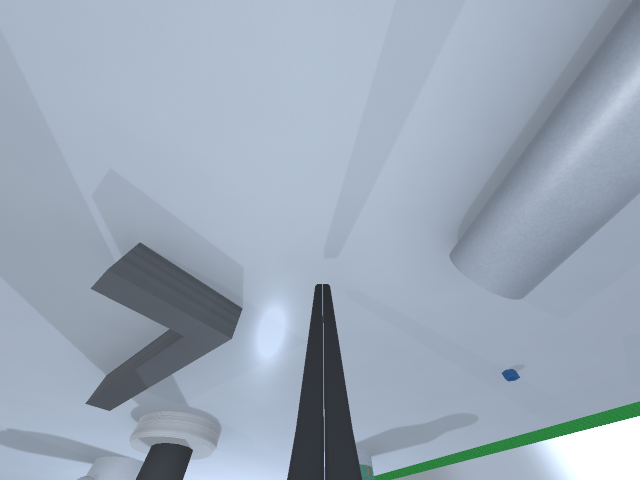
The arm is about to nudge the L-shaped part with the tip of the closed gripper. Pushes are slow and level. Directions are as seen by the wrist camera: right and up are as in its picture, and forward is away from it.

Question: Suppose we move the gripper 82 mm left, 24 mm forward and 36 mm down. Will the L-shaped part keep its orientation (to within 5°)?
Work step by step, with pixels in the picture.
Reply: The push goes from (322, 286) to (196, 334).
In the picture, it goes mostly left.
The center of mass is at (157, 347).
The push's line passes through the center of mass.
Pushing left, through the center of mass, slides it with almost no turn.
Answer: Yes.
